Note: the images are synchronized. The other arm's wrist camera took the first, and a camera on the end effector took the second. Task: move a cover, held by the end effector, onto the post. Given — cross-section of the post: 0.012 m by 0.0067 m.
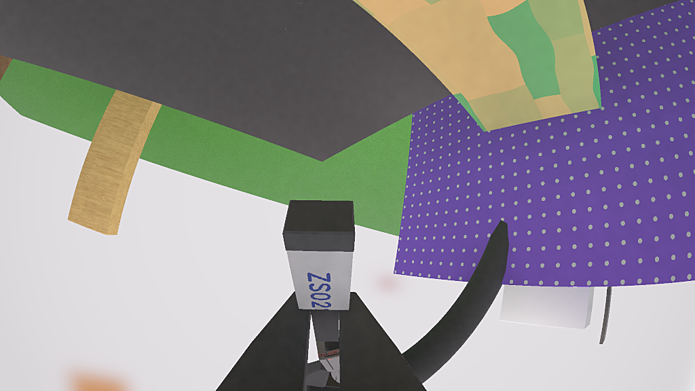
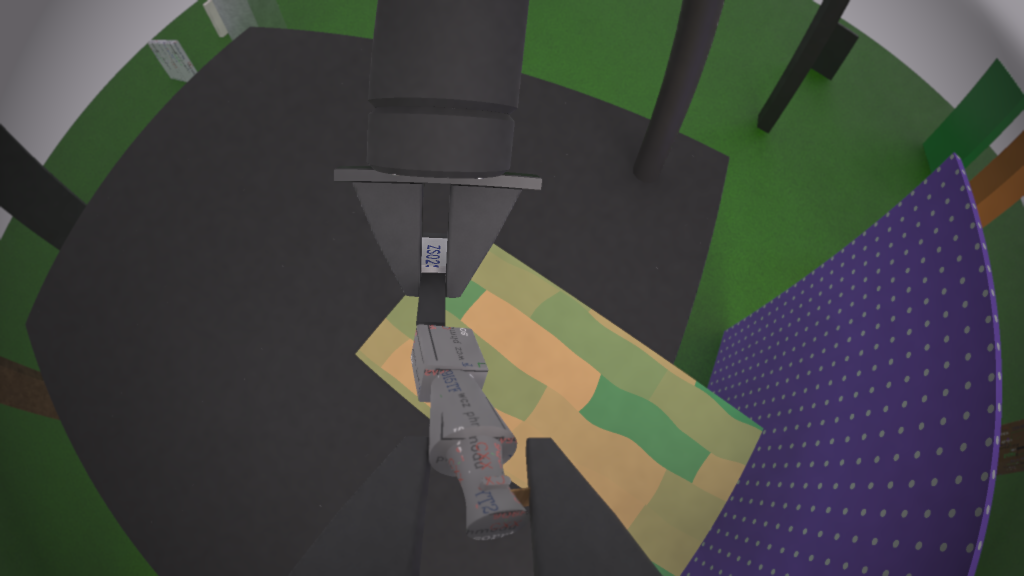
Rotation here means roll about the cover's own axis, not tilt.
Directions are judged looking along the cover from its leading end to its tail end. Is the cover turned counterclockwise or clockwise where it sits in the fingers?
Counterclockwise
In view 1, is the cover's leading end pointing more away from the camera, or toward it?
Toward
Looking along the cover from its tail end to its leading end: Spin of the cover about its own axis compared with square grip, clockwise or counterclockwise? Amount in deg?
Clockwise, 15.7 degrees
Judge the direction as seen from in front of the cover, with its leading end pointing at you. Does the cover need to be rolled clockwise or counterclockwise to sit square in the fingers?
Clockwise
